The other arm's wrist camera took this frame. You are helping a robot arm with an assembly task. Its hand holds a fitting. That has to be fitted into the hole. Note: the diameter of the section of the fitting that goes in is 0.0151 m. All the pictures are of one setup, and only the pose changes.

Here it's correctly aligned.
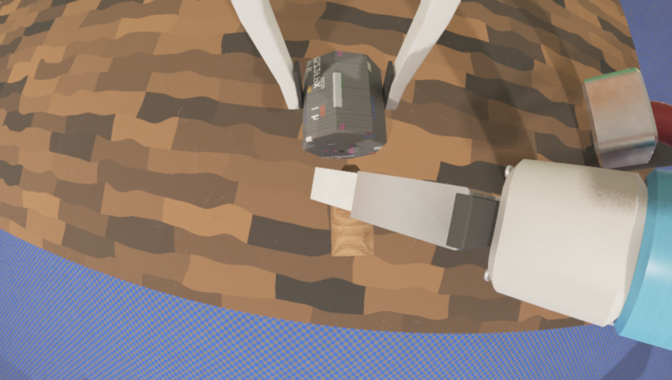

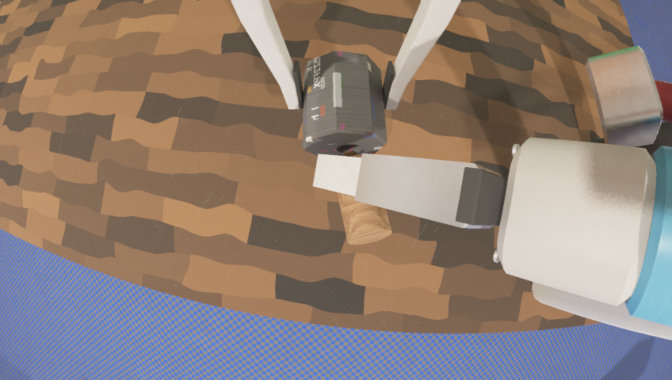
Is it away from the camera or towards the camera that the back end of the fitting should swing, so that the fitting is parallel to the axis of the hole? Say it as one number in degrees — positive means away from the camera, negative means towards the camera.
13.8
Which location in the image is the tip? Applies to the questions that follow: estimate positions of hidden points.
(349, 154)
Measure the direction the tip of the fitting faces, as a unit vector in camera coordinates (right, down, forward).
[-0.19, -0.89, 0.42]

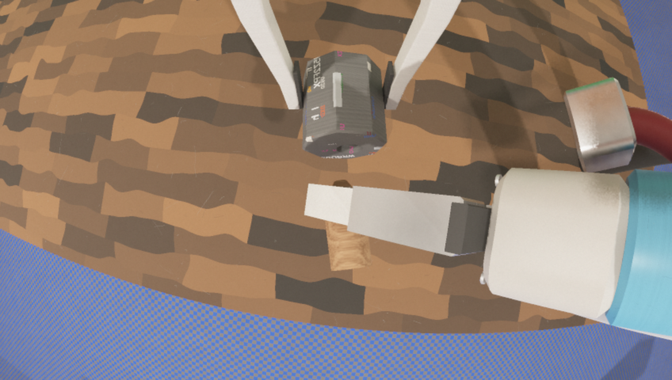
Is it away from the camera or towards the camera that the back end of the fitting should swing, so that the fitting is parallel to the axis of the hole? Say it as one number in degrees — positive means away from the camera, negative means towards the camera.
1.3
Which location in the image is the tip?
(340, 181)
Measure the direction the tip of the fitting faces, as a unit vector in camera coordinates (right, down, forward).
[-0.13, -0.97, 0.22]

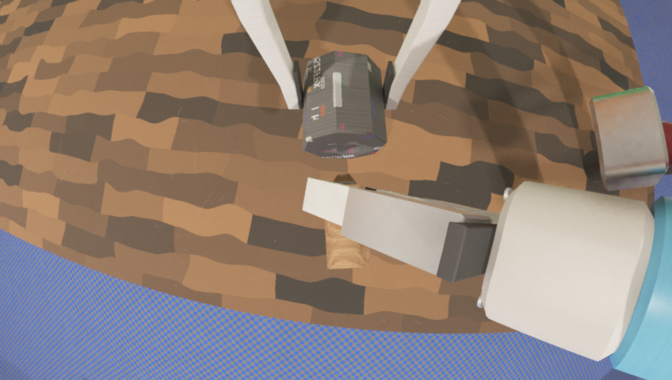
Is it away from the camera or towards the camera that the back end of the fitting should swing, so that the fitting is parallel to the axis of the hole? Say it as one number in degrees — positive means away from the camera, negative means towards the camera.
1.4
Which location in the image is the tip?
(343, 175)
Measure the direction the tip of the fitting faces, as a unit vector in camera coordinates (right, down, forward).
[-0.06, -0.97, 0.22]

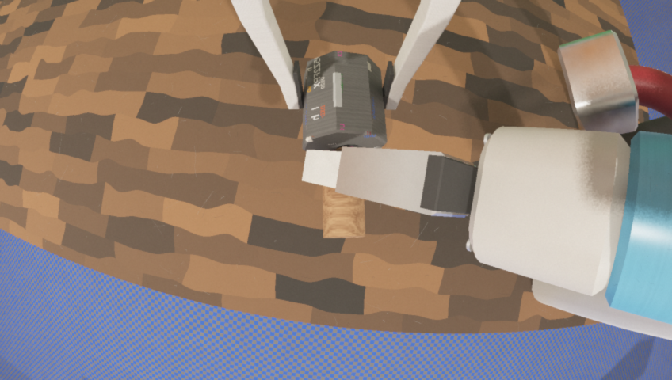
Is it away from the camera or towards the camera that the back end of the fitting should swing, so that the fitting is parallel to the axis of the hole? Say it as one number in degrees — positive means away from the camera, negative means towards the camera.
0.0
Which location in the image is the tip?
(342, 149)
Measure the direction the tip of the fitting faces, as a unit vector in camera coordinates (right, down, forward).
[-0.02, -0.98, 0.19]
